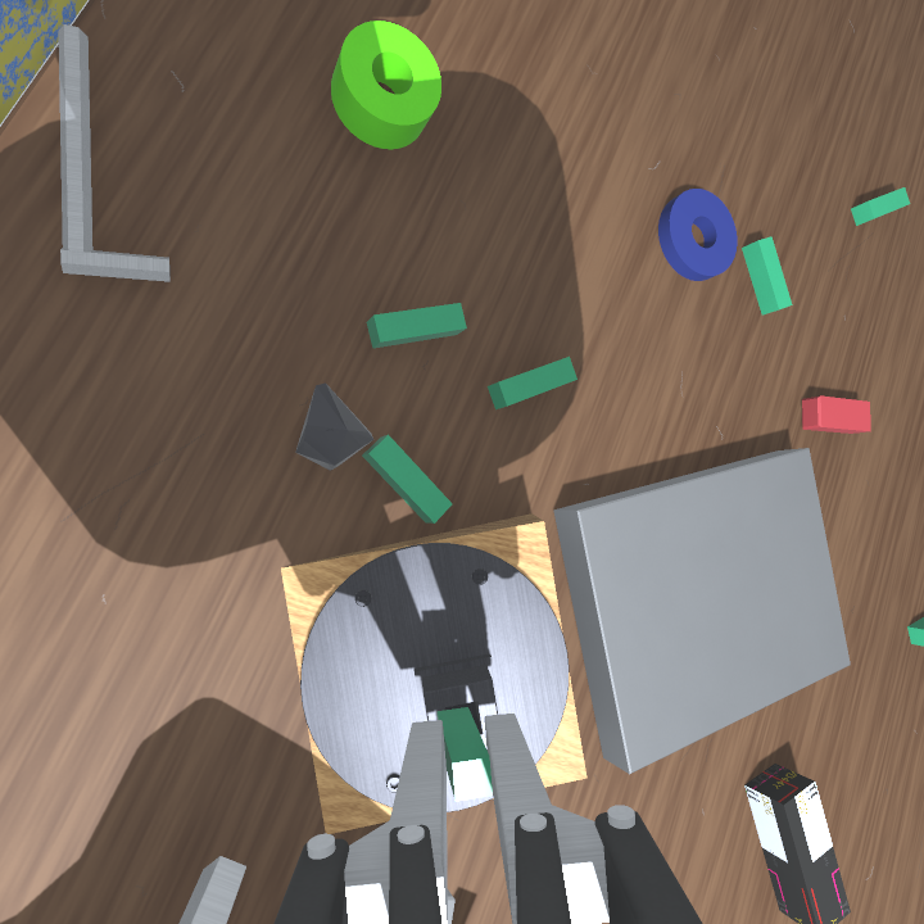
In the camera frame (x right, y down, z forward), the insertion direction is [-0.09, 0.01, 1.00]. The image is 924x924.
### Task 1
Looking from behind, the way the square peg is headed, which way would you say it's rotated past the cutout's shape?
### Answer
Clockwise.

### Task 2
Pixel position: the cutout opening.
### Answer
(463, 720)

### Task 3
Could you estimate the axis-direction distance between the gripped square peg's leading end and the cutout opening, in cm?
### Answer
0.14 cm

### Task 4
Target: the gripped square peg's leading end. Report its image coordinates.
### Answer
(453, 725)

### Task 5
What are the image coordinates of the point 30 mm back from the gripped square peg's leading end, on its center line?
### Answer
(471, 776)

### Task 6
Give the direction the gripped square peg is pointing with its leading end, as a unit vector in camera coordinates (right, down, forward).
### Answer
[-0.15, 0.01, 0.99]

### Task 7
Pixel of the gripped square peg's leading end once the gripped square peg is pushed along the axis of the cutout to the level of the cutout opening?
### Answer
(453, 723)

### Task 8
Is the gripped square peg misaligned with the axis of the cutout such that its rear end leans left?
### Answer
No

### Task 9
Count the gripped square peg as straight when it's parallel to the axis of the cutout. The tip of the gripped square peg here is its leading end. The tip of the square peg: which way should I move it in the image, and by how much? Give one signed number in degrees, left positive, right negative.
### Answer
-4°

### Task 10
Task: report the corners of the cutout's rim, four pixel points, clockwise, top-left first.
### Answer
(444, 708), (477, 701), (482, 733), (450, 740)

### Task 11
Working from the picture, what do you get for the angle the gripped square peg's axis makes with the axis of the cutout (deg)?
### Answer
4°
